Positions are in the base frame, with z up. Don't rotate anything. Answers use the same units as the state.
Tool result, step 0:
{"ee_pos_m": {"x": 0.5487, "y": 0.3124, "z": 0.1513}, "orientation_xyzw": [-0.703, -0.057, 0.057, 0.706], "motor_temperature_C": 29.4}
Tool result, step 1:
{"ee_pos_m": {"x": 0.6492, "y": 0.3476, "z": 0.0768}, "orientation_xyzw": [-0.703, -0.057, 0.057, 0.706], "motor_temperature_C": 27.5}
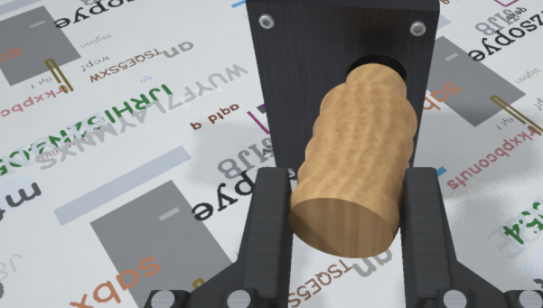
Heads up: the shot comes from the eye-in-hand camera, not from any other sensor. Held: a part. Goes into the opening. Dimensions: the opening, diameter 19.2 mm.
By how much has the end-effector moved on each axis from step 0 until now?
{"x": 0.1005, "y": 0.0352, "z": -0.0745}
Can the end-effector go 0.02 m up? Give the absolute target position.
{"x": 0.6492, "y": 0.3476, "z": 0.0968}
